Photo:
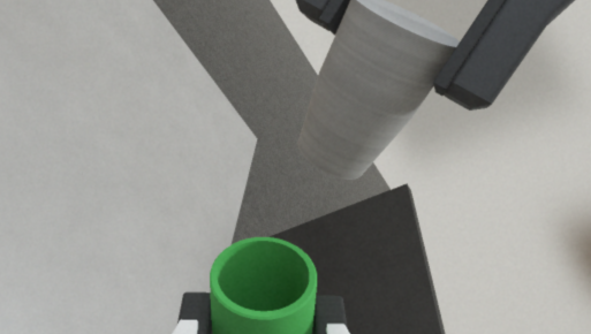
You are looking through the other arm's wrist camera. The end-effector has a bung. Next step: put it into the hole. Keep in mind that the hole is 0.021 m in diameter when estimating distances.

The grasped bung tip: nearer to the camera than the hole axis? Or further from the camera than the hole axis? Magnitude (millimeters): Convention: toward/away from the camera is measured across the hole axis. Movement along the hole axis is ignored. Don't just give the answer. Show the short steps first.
Tip at x=330, y=155, hole at x=263, y=272
Gap along the axis ≈ 25.7 mm
Pushed straight in, it lands at x=321, y=244
Its miss has a component of 33.4 px further from the camera
Scale that way ≈ 3.07 px/mm
Offset = 33.4 / 3.07 = 10.9 mm
Answer: 10.9 mm further

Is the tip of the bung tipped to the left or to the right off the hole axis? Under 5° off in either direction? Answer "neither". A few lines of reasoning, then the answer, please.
Tip at x=330, y=155
30 mm back along its center line: x=398, y=32
If it were straight, that would be at x=344, y=20
The difference has a component of 56.4 px to the right
At about 5.38 px/mm, that's 56.4 / 5.38 = 10.5 mm
Its tail end leans asin(10.5 / 30) = 20° that way, so its tip points to the left
Answer: left
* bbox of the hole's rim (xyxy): [217, 240, 309, 311]
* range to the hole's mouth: 10.9 cm
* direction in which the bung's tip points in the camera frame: [-0.36, 0.81, 0.45]
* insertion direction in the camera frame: [-0.01, 0.88, 0.47]
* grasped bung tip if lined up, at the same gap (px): x=265, y=179
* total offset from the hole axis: 17.1 mm
